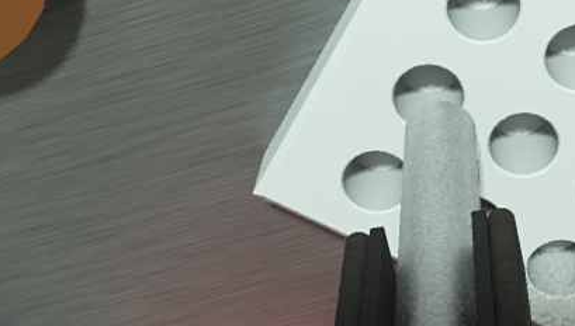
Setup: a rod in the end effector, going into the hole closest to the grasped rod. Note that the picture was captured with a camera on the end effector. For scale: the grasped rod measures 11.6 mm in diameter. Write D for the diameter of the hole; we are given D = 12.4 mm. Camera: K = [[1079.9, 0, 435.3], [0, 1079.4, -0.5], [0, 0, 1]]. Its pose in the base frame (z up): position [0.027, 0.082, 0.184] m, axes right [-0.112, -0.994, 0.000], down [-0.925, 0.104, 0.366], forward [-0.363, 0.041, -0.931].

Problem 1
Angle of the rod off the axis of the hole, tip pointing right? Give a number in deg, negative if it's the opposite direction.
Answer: 0
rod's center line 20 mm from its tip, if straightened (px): (441, 193)
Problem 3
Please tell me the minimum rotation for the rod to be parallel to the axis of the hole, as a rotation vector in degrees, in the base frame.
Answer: [1, 4, 0]
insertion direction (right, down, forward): [0.00, -0.37, 0.93]
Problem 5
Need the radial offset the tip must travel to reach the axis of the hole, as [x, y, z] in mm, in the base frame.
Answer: [0.0, 2.1, 0.0]
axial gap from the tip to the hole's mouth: 11.4 mm
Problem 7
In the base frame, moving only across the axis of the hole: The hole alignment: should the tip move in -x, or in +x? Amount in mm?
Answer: 0.0 mm
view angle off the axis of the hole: 27 degrees
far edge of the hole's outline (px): (428, 130)
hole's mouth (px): (428, 98)
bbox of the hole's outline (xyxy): [392, 66, 463, 129]
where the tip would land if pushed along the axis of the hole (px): (440, 97)
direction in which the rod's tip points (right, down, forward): [0.00, -0.43, 0.90]
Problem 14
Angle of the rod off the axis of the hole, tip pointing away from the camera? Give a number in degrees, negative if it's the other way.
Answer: -4
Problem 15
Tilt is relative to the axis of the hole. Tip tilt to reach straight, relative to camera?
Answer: 4° away from the camera.
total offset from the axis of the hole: 2.1 mm
